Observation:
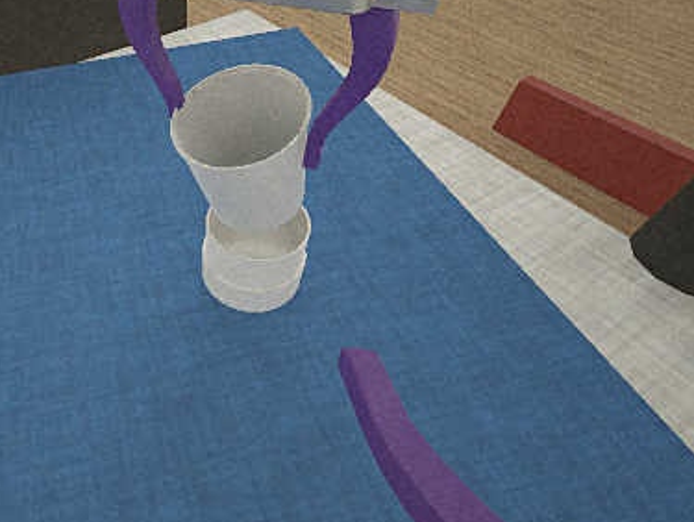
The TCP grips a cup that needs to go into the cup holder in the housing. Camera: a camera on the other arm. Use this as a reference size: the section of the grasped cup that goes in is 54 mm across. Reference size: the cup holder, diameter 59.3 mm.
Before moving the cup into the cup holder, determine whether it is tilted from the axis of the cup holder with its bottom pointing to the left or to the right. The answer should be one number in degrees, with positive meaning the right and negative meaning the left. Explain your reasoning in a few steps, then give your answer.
Bottom at (256, 193)
50 mm back along its center line: (243, 136)
If it were straight, that would be at (266, 122)
The difference has a component of 20.9 px to the left
At about 2.0 px/mm, that's 20.9 / 2.0 = 10.4 mm
Its upper end leans asin(10.4 / 50) = 12° that way, so its bottom points to the right
Final answer: 12
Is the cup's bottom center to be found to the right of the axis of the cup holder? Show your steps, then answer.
Bottom at (256, 193), cup holder at (257, 220)
Gap along the axis ≈ 15.1 mm
Pushed straight in, it lands at (254, 211)
Its miss has a component of 4.9 px to the left
Scale that way ≈ 1.67 px/mm
Offset = 4.9 / 1.67 = 2.9 mm
Final answer: No
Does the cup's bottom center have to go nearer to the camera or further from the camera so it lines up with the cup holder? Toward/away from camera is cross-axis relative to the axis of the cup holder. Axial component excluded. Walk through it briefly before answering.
Bottom at (256, 193), cup holder at (257, 220)
Gap along the axis ≈ 15.1 mm
Pushed straight in, it lands at (254, 211)
Its miss has a component of 8.7 px further from the camera
Scale that way ≈ 1.19 px/mm
Offset = 8.7 / 1.19 = 7.3 mm
Final answer: Nearer
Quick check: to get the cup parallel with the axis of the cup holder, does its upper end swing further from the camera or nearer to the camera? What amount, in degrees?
Further, 12°
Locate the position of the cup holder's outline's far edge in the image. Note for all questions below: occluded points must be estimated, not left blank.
(262, 187)
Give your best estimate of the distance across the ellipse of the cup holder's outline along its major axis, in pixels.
100 px
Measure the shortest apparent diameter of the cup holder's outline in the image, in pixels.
71 px
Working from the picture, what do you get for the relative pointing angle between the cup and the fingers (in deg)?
11°
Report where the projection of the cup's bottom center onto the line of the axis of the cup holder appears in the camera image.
(260, 203)
